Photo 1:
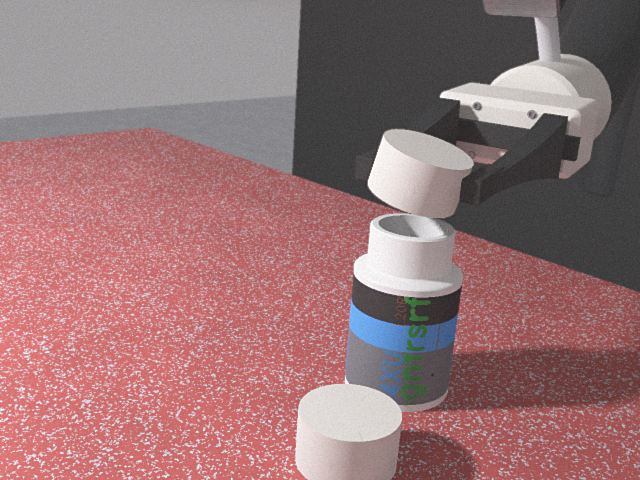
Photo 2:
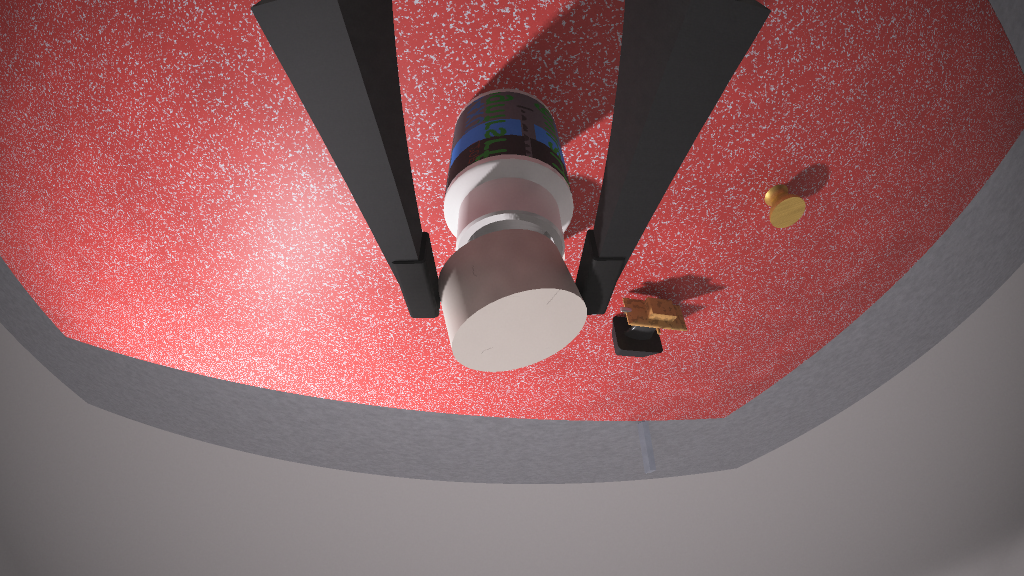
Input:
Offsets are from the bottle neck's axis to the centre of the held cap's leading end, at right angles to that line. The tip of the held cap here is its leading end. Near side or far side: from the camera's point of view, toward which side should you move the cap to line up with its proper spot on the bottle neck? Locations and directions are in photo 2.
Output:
Far side
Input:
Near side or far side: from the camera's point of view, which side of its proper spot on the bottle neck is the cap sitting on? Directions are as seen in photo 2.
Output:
Near side
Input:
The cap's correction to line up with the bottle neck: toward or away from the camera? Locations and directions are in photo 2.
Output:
Away
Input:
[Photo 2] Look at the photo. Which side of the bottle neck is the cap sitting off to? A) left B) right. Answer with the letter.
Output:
A
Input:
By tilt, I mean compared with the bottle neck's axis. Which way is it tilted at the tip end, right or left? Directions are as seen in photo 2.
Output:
left
